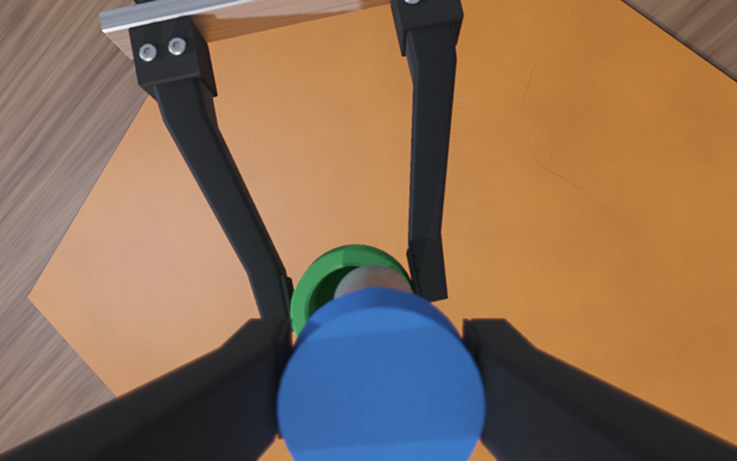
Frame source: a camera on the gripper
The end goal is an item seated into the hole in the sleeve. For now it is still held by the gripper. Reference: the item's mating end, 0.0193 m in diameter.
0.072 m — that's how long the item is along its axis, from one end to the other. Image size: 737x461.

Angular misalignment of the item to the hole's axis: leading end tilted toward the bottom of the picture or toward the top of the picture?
Up
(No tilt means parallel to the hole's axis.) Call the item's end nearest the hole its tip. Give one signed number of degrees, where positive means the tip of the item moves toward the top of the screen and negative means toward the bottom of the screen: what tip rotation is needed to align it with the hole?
-9
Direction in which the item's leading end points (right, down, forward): [-0.01, -0.13, 0.99]
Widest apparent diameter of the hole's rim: 91 px
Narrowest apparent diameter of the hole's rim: 90 px
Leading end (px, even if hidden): (373, 303)
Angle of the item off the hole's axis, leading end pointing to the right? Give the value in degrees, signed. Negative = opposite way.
-1
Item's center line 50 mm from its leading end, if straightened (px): (372, 320)
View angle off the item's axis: 13 deg
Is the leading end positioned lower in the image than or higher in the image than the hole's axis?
Higher
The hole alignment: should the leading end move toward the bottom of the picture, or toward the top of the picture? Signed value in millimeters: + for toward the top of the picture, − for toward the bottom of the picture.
-2.0
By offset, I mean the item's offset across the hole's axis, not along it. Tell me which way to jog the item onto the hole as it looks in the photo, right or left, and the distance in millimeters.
Left, 5.0 millimeters
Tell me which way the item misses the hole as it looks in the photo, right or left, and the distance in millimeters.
Right, 5.0 millimeters
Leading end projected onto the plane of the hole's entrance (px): (373, 303)
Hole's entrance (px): (353, 311)
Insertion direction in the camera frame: [0.01, 0.03, 1.00]
